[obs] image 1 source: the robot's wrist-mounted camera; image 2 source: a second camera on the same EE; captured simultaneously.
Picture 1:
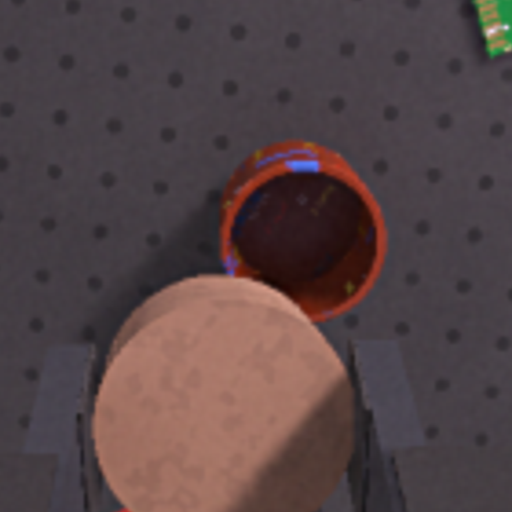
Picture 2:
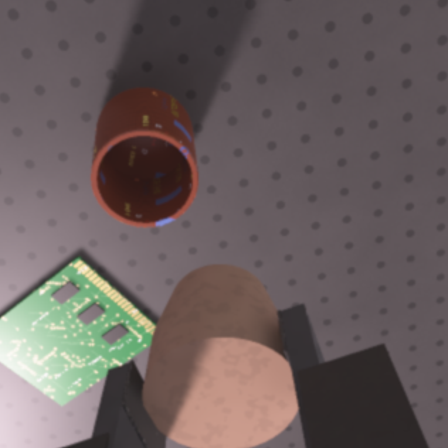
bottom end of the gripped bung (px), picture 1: (210, 352)
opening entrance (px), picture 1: (303, 244)
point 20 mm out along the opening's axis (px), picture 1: (310, 265)
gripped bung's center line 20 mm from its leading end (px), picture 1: (219, 397)
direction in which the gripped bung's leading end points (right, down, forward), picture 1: [-0.07, -0.30, 0.95]
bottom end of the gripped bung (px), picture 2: (219, 304)
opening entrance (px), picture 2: (145, 181)
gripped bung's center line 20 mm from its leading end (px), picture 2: (220, 362)
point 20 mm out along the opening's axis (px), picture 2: (145, 213)
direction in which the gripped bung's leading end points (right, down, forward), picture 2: [-0.01, -0.65, 0.76]
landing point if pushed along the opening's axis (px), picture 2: (199, 159)
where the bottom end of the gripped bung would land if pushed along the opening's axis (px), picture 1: (212, 247)
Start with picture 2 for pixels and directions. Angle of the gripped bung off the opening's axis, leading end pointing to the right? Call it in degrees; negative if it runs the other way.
4
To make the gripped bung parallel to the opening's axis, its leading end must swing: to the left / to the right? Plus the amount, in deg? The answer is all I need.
4° left
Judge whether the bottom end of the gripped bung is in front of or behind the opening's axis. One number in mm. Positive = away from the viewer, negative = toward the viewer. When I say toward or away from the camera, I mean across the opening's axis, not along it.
-6.2
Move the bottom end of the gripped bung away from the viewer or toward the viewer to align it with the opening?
away
